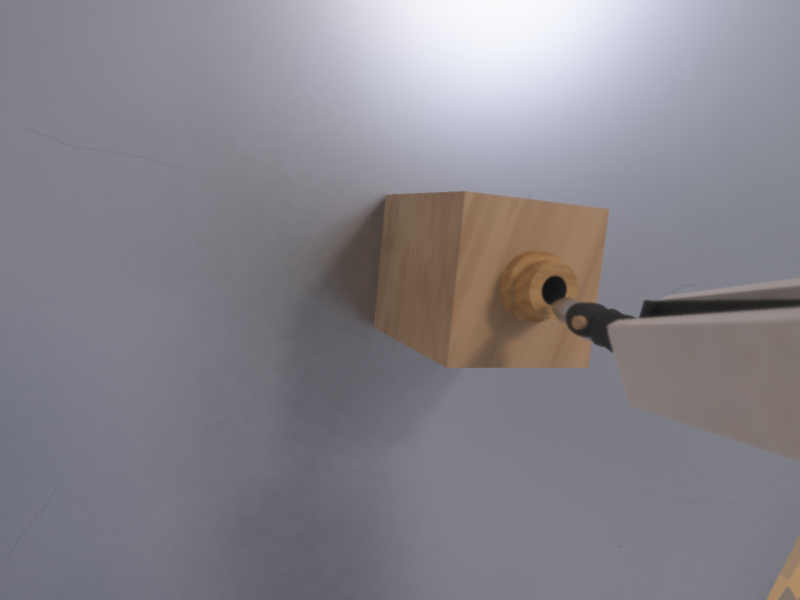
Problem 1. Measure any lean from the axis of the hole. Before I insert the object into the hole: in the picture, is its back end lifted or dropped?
Dropped

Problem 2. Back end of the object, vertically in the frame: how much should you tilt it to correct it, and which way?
8°, up

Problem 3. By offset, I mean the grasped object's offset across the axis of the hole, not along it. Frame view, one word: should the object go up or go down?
up

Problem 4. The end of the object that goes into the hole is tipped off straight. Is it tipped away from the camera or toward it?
toward
